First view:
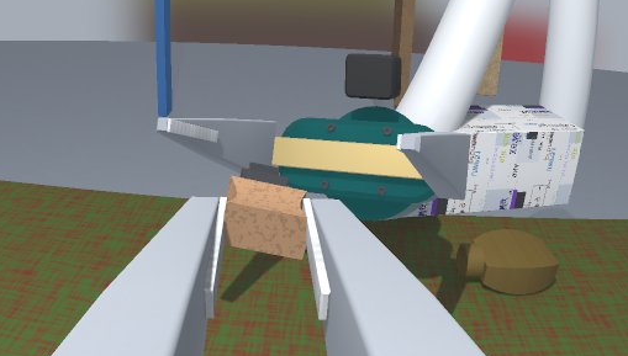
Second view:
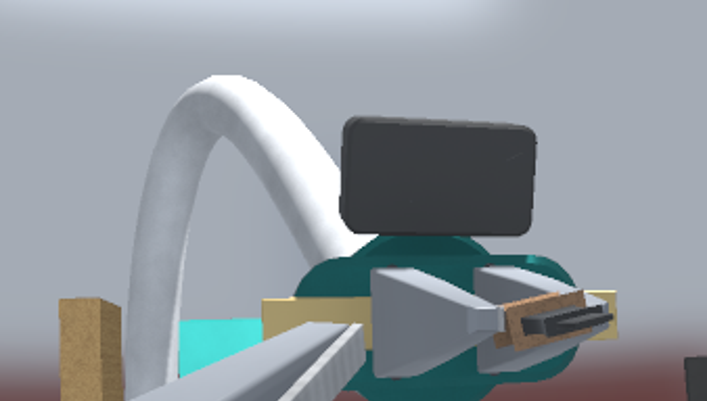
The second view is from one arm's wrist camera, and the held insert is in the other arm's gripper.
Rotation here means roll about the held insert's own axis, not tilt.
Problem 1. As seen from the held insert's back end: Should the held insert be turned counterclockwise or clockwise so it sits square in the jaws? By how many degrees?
counterclockwise, 11 deg
